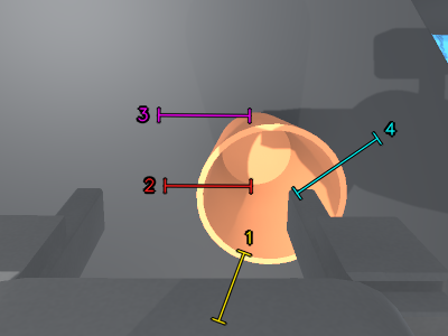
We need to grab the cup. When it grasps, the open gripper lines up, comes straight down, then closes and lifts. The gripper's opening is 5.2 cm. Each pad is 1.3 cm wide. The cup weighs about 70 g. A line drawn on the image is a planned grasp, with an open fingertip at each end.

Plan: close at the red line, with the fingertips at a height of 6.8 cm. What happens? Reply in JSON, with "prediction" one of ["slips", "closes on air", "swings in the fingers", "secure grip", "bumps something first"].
{"prediction": "secure grip"}
